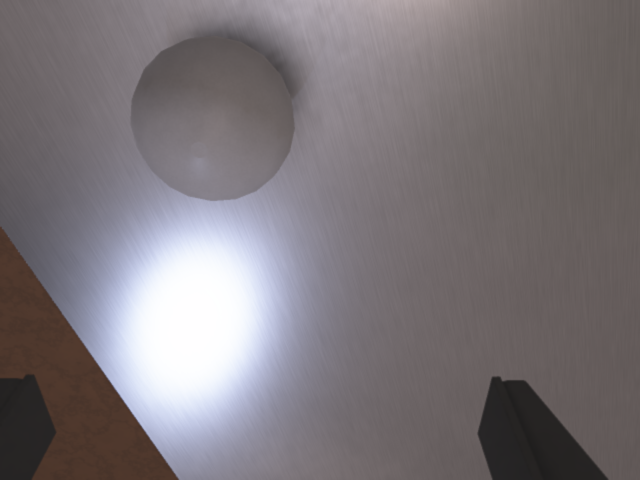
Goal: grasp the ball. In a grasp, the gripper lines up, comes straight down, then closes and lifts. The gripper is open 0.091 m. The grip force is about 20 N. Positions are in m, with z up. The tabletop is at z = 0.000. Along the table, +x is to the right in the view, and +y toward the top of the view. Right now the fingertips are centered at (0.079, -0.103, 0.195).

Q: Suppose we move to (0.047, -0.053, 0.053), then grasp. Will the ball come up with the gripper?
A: No.

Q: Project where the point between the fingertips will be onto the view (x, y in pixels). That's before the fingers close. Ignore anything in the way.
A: (209, 35)

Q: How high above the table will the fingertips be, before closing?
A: 0.053 m
